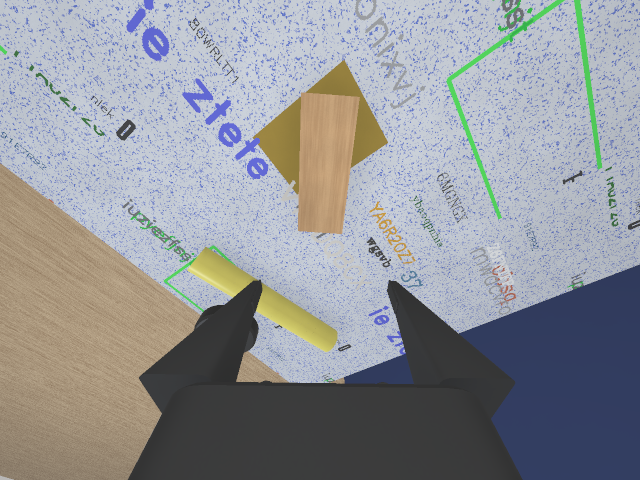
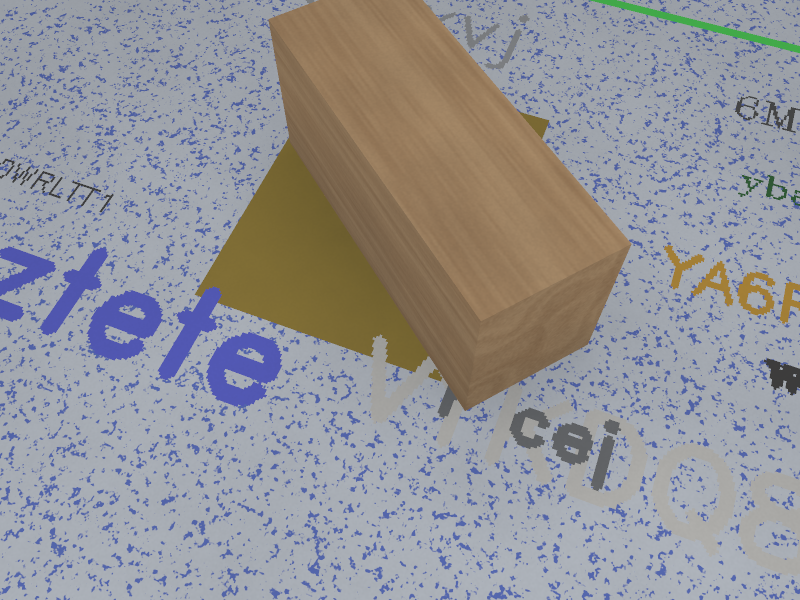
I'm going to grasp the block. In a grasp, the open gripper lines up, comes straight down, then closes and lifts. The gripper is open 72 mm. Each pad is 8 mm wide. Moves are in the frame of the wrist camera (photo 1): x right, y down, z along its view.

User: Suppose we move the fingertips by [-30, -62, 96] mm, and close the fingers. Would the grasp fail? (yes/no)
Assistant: yes

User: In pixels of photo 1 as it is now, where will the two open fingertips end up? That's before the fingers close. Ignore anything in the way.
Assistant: [254, 202] and [328, 202]

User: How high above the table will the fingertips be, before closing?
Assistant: 32 mm
